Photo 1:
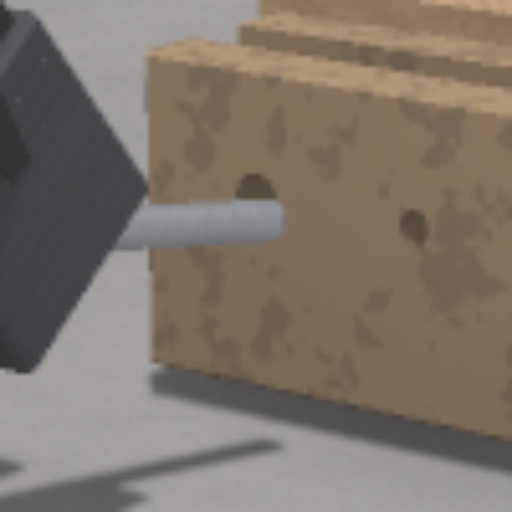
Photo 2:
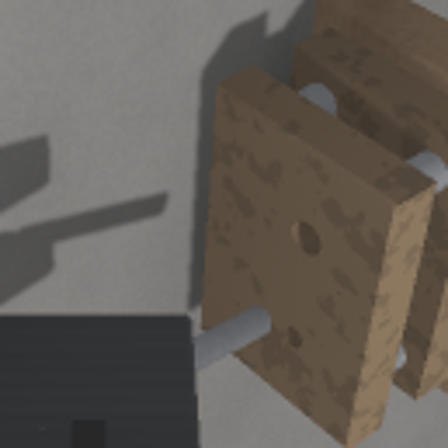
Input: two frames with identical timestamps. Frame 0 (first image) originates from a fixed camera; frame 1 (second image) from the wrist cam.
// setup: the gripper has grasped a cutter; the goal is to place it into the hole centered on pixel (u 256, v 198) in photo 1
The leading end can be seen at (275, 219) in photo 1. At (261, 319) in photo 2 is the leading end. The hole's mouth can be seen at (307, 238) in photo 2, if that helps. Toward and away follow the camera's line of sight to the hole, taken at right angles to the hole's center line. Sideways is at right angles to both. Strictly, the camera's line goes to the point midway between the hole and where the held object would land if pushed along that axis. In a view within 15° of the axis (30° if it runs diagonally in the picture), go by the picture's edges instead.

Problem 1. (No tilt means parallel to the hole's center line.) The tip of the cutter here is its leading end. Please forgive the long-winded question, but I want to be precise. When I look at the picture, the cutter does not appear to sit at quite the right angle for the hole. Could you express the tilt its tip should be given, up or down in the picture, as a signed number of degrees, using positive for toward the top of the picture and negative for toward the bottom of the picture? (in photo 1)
+12°
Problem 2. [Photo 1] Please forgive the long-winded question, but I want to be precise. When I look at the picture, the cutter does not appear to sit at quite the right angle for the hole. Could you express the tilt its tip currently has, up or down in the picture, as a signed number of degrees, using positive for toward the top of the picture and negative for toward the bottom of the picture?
-12°
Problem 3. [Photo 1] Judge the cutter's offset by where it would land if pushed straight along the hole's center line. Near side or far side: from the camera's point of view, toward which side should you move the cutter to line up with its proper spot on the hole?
Far side
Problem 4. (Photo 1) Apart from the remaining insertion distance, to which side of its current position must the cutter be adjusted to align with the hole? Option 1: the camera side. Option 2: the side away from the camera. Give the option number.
2
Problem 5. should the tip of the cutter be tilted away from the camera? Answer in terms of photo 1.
yes
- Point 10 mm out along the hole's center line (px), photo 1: (184, 221)
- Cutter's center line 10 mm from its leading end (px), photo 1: (180, 225)
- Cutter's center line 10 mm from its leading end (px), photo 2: (209, 347)
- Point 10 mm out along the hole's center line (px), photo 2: (245, 275)
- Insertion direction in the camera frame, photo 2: [0.76, -0.43, 0.48]
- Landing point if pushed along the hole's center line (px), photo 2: (305, 291)
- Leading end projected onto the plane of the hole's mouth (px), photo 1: (330, 202)
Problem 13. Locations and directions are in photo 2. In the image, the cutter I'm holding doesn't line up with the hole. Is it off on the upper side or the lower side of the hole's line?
lower
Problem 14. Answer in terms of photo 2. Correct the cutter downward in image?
No
